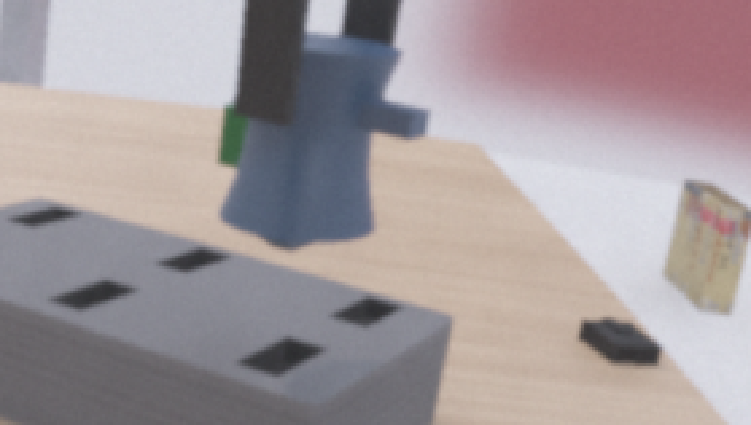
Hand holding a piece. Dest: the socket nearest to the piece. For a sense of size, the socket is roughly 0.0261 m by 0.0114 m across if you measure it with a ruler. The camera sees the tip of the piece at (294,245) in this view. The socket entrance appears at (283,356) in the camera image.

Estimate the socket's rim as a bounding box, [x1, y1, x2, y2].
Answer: [234, 336, 328, 377]
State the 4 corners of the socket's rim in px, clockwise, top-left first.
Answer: (234,362), (287,336), (328,349), (277,377)
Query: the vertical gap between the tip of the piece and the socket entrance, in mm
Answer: 27.9 mm
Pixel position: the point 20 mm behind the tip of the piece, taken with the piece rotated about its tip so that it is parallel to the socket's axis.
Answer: (306,160)
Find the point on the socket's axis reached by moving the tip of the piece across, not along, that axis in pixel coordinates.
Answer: (299,243)
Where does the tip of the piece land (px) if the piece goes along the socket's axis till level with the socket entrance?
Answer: (277,357)
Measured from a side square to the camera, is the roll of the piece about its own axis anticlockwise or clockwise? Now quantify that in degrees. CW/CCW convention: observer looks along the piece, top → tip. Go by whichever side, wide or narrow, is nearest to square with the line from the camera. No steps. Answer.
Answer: Clockwise, 26°
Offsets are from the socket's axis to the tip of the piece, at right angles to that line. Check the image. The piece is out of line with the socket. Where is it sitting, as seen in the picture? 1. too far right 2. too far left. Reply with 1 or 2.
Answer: 2
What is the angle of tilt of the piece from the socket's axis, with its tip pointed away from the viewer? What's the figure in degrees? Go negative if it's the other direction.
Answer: 0
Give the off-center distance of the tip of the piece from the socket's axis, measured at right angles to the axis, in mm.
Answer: 2.2 mm
